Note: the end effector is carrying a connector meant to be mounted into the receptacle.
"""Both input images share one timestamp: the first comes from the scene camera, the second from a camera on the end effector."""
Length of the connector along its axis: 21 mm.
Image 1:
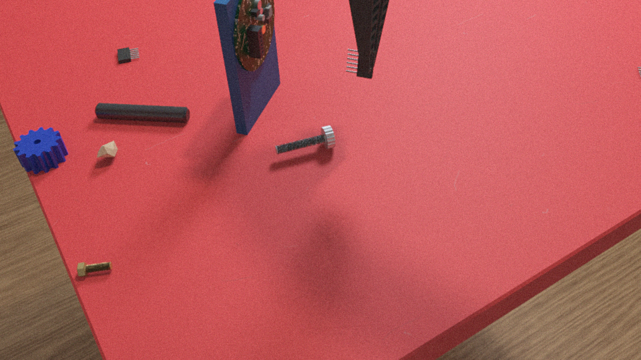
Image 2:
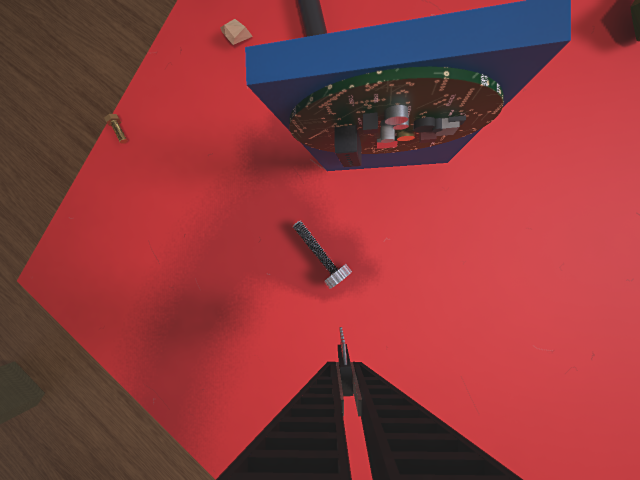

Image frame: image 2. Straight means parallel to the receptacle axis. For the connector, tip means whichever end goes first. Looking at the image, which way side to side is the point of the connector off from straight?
Left

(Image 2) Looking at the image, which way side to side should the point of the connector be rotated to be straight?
Right

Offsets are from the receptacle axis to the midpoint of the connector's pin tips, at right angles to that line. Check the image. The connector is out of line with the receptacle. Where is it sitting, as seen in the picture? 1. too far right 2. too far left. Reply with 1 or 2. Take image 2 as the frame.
2

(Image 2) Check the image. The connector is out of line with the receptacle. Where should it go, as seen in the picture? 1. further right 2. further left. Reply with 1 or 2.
1

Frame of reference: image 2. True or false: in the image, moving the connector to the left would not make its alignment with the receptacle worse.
False

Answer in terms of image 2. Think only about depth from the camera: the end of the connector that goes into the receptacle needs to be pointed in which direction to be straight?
Away from the camera

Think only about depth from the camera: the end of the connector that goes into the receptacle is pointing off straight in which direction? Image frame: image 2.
Toward the camera
